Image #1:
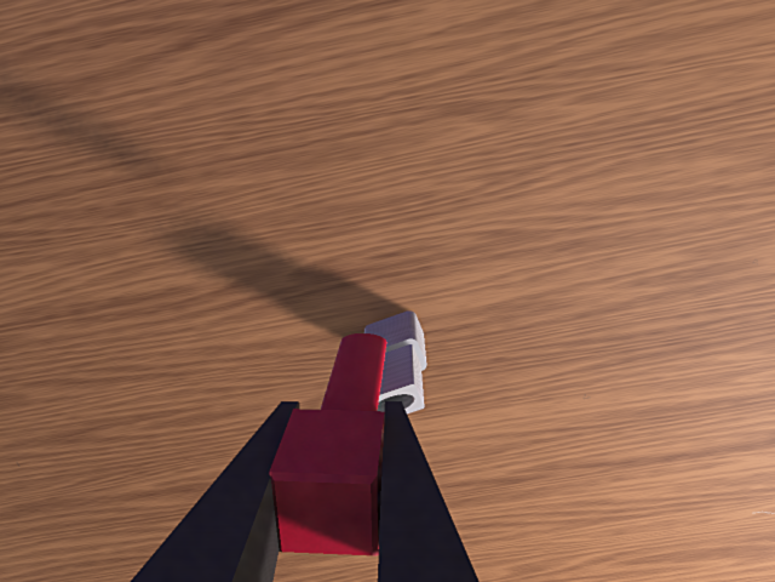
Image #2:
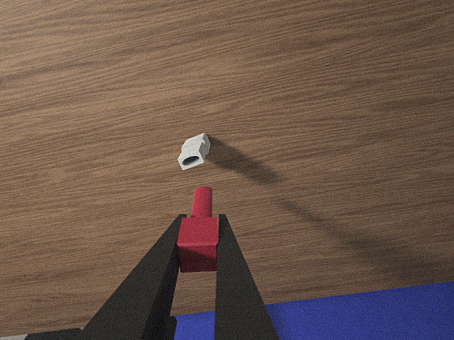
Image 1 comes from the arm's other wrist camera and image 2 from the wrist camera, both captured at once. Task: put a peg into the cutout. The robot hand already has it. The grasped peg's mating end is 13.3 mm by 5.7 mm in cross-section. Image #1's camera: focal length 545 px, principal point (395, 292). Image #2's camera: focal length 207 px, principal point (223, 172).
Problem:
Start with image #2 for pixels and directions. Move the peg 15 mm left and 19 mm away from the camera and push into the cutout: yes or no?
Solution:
No. That move goes the wrong way. Swing the peg's rear end 3° left, pivoting on its tip. Roll it 21° counterclockwise, as seen from its rear end. Move the peg 15 mm left and 19 mm toward the camera. Then guide it straight in.

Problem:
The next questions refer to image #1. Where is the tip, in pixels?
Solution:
(363, 341)

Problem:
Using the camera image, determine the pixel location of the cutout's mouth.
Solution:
(393, 404)

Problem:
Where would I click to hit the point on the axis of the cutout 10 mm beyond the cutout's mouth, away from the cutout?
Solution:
(393, 424)

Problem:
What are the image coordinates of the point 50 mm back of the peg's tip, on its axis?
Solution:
(338, 457)

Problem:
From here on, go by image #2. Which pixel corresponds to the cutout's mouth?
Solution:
(190, 160)

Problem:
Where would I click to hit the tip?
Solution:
(203, 189)

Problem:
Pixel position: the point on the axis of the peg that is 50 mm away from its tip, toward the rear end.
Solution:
(200, 235)

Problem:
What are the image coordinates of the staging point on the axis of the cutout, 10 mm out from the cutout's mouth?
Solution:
(188, 165)

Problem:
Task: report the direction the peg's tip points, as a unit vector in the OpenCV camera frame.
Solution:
[-0.05, -0.41, 0.91]

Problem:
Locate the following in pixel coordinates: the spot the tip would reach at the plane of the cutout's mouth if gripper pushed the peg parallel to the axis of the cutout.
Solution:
(203, 188)

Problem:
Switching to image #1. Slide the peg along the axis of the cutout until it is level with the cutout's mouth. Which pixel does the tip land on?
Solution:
(364, 339)
